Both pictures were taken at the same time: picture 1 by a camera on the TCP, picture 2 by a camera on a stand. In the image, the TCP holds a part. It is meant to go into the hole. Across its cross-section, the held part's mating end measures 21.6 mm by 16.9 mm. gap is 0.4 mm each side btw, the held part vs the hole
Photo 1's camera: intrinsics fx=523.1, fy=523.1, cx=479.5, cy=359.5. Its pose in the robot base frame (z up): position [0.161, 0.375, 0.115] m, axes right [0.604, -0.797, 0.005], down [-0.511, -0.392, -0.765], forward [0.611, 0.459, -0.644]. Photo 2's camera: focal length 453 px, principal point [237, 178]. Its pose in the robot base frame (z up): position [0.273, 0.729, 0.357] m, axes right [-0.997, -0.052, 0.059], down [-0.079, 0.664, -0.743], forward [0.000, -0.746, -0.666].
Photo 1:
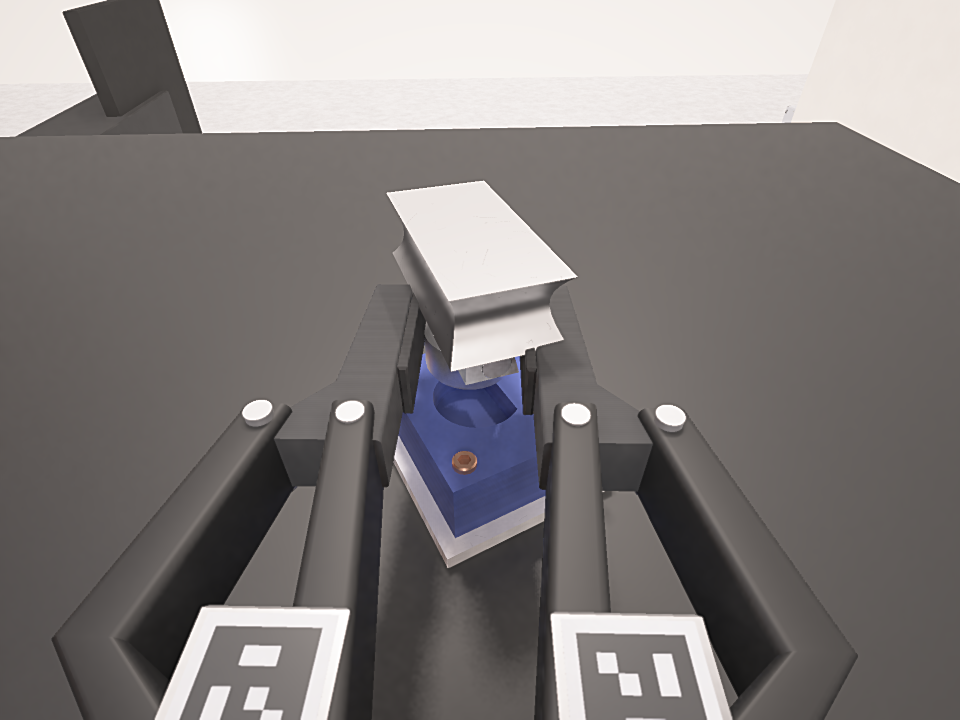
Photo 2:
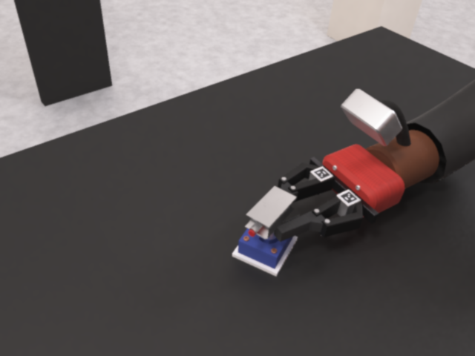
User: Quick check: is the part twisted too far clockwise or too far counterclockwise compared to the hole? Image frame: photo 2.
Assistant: clockwise
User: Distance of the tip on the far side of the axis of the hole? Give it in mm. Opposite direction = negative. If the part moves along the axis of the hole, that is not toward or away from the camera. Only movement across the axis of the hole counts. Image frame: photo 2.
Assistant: -4
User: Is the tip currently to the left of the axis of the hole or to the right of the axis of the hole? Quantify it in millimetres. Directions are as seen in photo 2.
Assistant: left, 1 mm
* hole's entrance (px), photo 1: [476, 395]
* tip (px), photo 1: [469, 361]
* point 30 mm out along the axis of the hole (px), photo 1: [476, 295]
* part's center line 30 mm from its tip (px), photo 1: [469, 253]
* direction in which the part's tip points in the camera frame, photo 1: [-0.01, 0.77, 0.64]
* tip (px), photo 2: [268, 231]
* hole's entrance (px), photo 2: [268, 235]
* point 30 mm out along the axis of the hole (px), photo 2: [272, 213]
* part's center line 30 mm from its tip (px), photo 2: [271, 209]
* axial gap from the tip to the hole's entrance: 9 mm
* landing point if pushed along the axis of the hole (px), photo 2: [267, 237]
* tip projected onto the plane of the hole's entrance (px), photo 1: [469, 386]
